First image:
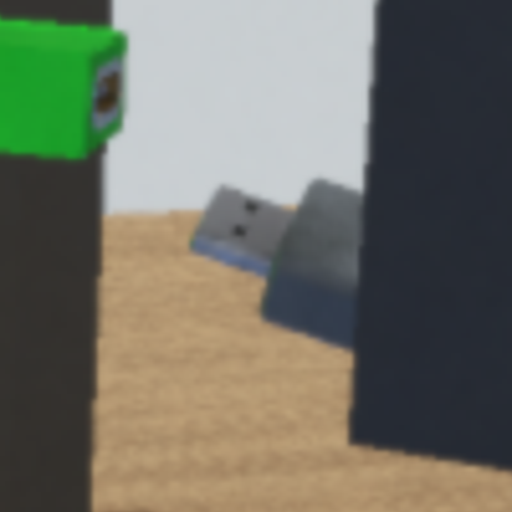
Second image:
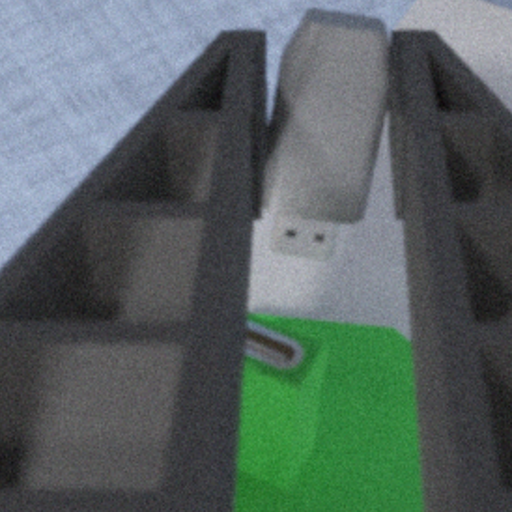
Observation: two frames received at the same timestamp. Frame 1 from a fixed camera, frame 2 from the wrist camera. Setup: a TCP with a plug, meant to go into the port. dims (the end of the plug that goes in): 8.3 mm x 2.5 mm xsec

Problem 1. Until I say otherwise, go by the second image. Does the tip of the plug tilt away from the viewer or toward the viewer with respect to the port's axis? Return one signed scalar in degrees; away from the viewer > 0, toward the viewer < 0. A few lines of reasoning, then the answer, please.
Tip at [300, 253]
30 mm back along its center line: [342, 39]
If it were straight, that would be at [321, 67]
The difference has a component of 37.3 px away from the viewer
At about 5.02 px/mm, that's 37.3 / 5.02 = 7.4 mm
Its tail end leans asin(7.4 / 30) = 14° that way, so its tip points toward the viewer
Answer: -14

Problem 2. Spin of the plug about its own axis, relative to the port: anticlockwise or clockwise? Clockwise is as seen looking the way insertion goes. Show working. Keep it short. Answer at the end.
Across its tip, its midline runs from [269, 248] to [332, 257]
Matched to the port, that would run from [272, 242] to [329, 264]
So it's rolled about 25° anticlockwise
Answer: Anticlockwise

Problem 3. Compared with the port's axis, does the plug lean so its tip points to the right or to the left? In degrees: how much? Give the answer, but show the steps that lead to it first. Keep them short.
Tip at [300, 253]
30 mm back along its center line: [342, 39]
If it were straight, that would be at [321, 67]
The difference has a component of 19.0 px to the right
At about 8.47 px/mm, that's 19.0 / 8.47 = 2.2 mm
Its tail end leans asin(2.2 / 30) = 4° that way, so its tip points to the left
Answer: Left, 4°

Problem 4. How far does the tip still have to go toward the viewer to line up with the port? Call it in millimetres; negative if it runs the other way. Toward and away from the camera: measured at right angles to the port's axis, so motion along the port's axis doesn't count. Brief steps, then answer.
The second image: tip at [300, 253], port at [262, 344]
The first image: tip at [203, 217], port at [107, 93]
Let g be the gap along the axis, d the offset away from the second image's camera, and s the offset to the right in the second image
s ≈ 3.6 mm
In the second image it looks 11.9 mm out along the axis: 0.67 g + 0.74 d - 0.01 s = 11.9
In the first image it looks 8.4 mm out along the axis: 0.98 g + 0.11 d - 0.18 s = 8.4
Solving: g = 8.3 mm, d = 8.6 mm
Answer: 8.6
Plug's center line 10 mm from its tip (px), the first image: [320, 258]
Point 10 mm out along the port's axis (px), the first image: [229, 105]
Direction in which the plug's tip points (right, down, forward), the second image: [-0.17, 0.91, 0.39]
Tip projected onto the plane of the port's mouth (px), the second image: [295, 298]
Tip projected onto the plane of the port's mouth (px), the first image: [102, 207]

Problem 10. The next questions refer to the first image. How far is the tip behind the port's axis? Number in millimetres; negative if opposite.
1.4

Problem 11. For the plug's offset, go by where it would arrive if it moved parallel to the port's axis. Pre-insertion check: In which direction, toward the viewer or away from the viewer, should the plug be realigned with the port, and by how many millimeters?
Toward the viewer, 1.4 mm

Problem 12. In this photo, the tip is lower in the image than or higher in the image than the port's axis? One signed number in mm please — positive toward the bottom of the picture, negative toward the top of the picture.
9.2
